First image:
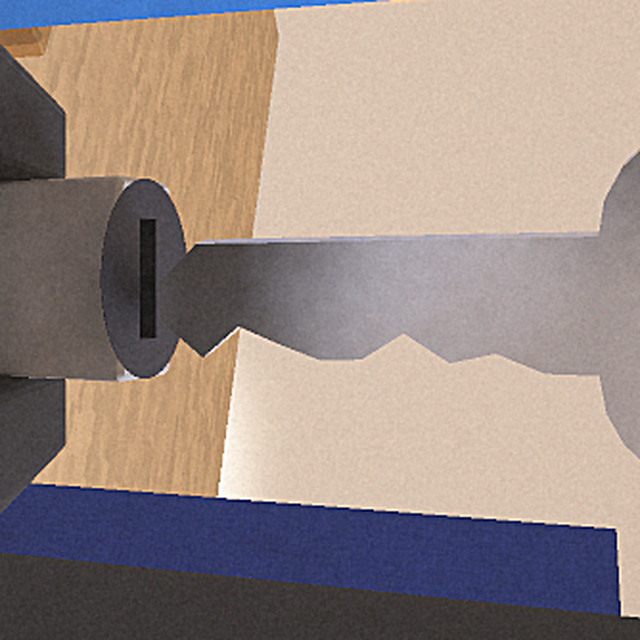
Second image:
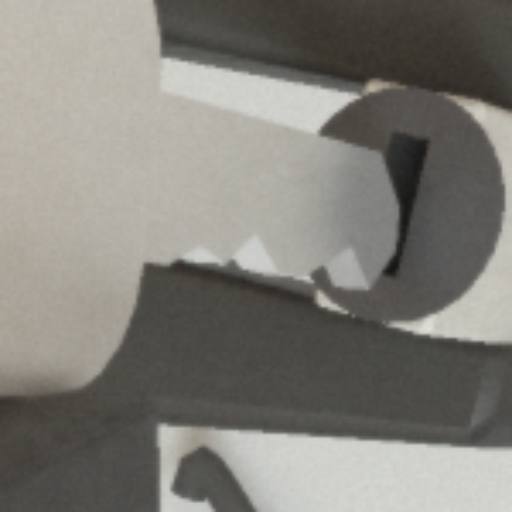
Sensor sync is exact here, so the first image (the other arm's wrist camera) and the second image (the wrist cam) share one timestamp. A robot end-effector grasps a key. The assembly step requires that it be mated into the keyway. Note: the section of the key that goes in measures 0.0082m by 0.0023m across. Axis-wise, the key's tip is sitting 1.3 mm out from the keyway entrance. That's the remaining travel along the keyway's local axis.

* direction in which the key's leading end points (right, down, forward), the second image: [0.54, 0.12, 0.83]
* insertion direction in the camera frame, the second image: [0.57, 0.12, 0.81]
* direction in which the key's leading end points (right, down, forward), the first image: [-0.88, 0.00, 0.48]
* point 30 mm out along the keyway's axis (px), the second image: [101, 136]
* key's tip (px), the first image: [165, 300]
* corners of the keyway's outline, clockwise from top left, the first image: [139, 217], [155, 219], [155, 337], [139, 339]
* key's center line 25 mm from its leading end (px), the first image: [549, 303]
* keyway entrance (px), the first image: [147, 278]
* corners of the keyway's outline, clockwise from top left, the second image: [392, 130], [430, 138], [396, 278], [359, 269]
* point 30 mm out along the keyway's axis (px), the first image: [617, 278]
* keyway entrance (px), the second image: [394, 204]
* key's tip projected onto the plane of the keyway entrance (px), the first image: [148, 300]
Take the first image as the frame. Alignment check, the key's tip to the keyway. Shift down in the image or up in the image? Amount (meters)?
up, 0.0015 m
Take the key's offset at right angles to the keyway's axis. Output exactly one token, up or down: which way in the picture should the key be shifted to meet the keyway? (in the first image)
up
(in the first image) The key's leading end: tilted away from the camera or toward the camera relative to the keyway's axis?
toward
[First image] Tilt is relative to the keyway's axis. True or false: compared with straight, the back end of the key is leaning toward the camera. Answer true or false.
false
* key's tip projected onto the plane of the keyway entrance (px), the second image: [390, 229]
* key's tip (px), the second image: [380, 227]
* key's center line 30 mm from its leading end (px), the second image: [96, 167]
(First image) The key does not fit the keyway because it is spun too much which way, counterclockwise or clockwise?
counterclockwise
